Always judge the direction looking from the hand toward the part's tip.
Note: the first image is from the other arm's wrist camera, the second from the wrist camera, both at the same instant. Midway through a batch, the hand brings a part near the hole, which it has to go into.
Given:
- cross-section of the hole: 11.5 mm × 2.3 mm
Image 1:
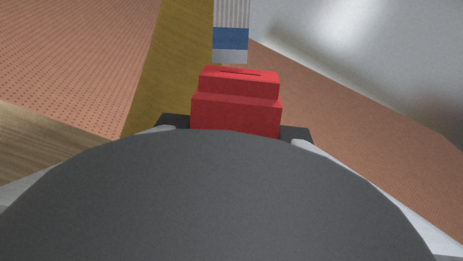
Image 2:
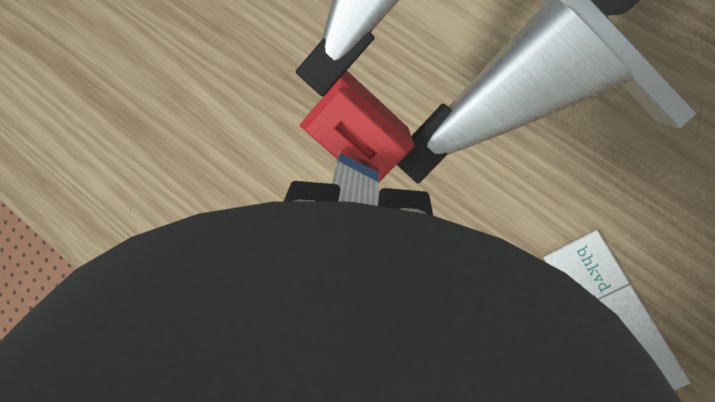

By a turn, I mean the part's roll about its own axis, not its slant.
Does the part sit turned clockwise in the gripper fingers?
Yes
